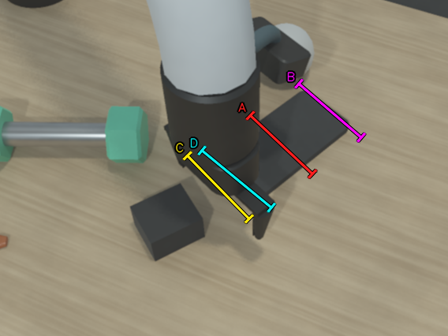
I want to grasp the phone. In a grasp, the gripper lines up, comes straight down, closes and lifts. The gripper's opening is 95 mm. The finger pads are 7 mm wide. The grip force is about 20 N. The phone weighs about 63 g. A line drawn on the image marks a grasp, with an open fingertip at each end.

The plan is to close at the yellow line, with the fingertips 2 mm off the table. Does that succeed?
No
